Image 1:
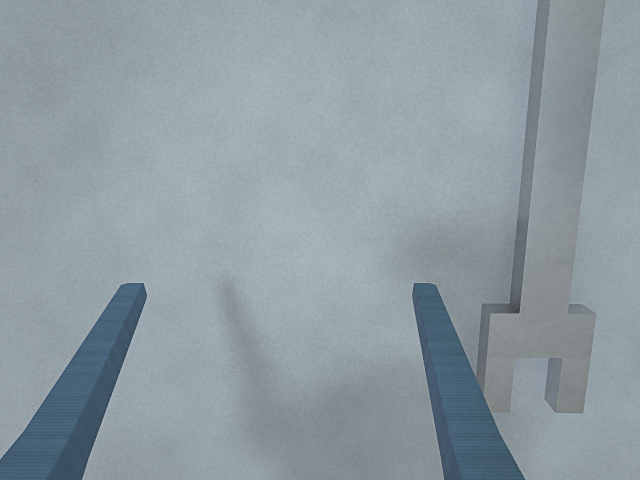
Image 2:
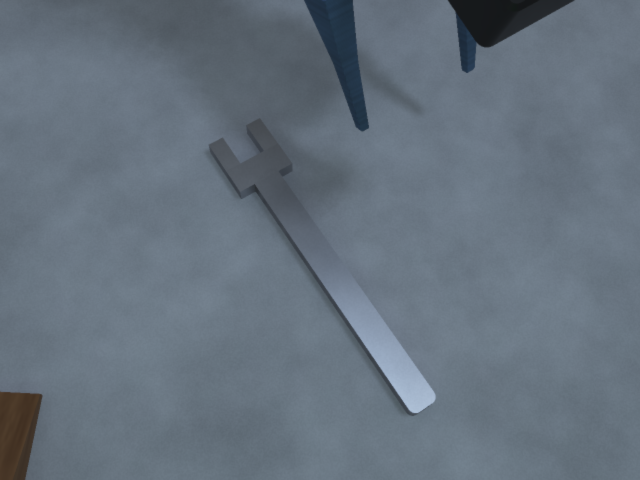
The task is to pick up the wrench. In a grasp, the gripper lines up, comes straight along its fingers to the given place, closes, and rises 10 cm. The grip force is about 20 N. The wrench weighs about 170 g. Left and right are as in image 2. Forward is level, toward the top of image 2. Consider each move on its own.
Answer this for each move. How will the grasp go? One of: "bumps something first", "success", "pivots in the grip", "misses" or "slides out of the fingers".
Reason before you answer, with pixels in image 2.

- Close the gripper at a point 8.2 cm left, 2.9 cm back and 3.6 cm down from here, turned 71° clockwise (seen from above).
Open fingertips: [204, 154] and [292, 218]
Their height above the table: 0.7 cm
Way in: a finger hits the wrench at [295, 214].
Answer: bumps something first

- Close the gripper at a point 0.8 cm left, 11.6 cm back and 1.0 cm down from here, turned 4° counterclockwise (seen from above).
Open fingertips: [356, 384] and [460, 302]
Their height above the table: 3.4 cm
Way in: clear.
Between the pads: nothing. They close 2.7 cm short of it.
Answer: misses

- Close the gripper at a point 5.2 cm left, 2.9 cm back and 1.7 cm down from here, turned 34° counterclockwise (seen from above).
Open fingertips: [282, 218] and [329, 121]
Their height above the table: 2.6 cm
Way in: clear.
Between the pads: nothing. They close 1.9 cm short of it.
Answer: misses

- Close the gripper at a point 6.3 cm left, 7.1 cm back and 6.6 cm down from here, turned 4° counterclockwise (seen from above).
Open fingertips: [239, 317] and [328, 253]
Their height above the table: -2.3 cm
Way in: a finger hits the table at [315, 218].
Answer: bumps something first

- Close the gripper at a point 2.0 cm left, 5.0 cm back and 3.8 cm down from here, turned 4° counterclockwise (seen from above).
Open fingertips: [324, 259] and [414, 195]
Their height above the table: 0.5 cm
Way in: a finger hits the wrench at [315, 257].
Answer: bumps something first
